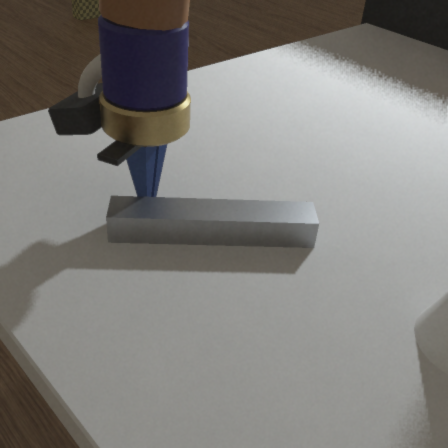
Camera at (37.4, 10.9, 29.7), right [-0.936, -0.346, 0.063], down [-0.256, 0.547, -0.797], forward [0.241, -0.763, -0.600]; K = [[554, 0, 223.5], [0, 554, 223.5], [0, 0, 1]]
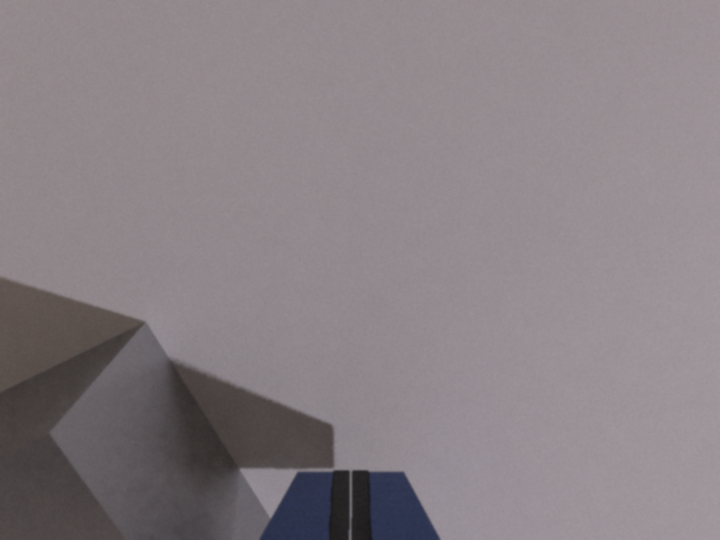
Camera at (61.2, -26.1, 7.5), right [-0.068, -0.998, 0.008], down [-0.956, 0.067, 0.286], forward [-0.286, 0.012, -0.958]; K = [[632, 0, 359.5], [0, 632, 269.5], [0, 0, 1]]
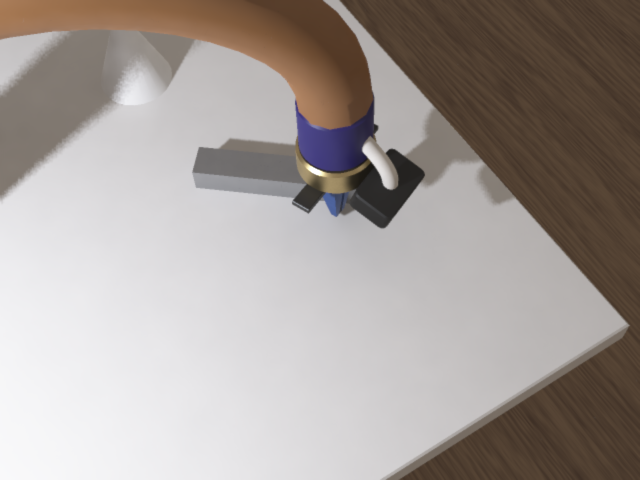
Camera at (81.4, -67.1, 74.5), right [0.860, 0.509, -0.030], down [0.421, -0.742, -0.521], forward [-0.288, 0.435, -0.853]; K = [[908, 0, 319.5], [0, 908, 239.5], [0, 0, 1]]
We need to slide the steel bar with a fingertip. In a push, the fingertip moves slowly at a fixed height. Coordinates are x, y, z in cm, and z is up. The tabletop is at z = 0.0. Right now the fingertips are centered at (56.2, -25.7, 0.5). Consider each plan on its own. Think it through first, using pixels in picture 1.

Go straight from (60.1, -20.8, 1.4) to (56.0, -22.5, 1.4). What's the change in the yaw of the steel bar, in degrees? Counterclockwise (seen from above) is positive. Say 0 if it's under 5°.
Center of mass: (212, 221)
Path: (80, 218) to (133, 219)
The line of the push goes through the center of mass.
That leaves almost no lever to turn it.
Answer: 0

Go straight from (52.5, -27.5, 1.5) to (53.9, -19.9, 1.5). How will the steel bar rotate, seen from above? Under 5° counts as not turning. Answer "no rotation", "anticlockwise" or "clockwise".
Center of mass: (212, 221)
Path: (194, 198) to (142, 242)
Looking along the push, its line passes 3.1 cm right of the center of mass.
Pushing on the right turns it counterclockwise.
Answer: anticlockwise

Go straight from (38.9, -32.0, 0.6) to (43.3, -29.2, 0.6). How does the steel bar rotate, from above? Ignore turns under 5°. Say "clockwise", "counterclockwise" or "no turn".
Center of mass: (212, 221)
Path: (351, 217) to (296, 221)
The line of the push goes through the center of mass.
That leaves almost no lever to turn it.
Answer: no turn
